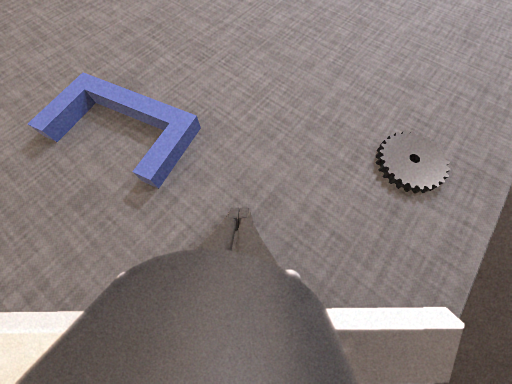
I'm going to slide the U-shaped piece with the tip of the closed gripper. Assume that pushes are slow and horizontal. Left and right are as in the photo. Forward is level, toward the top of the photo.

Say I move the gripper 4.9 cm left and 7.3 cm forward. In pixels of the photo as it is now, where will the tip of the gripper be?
(179, 123)

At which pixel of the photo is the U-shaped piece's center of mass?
(125, 117)

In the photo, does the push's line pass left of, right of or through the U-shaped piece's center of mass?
Right of it

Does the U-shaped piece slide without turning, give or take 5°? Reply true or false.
false

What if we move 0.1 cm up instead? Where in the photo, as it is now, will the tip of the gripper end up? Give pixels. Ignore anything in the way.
(239, 213)
